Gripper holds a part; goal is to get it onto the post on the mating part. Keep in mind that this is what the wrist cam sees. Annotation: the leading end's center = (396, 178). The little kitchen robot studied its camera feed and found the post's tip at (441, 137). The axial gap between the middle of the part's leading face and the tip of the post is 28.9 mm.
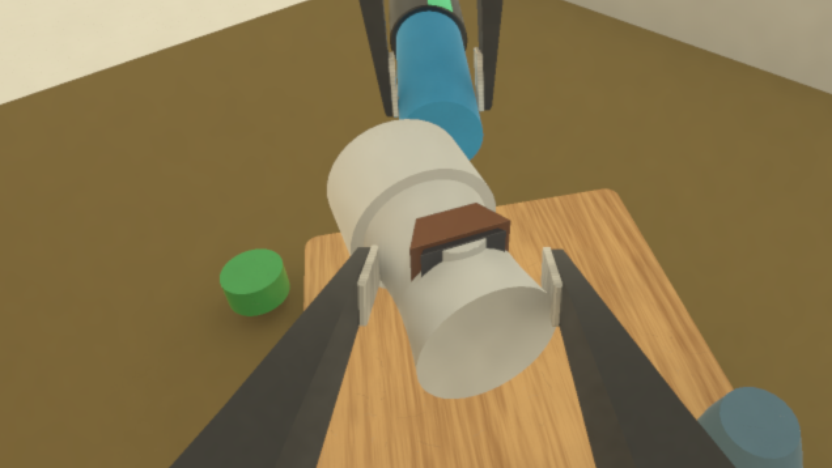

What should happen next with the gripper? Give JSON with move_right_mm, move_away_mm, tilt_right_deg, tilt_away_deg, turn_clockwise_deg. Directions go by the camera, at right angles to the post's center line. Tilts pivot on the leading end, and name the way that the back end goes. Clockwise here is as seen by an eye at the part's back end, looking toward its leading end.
{"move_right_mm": 13.1, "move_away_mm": 8.3, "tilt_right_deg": -17, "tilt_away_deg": 0, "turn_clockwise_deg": 0}
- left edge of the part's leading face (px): (327, 197)
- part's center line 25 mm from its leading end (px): (432, 242)
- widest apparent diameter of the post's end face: 84 px
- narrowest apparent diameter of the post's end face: 69 px
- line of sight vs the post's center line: 34.3°
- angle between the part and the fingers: 31.4°
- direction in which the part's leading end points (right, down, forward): [-0.43, -0.54, 0.72]
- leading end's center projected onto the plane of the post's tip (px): (394, 116)
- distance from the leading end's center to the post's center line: 15.5 mm
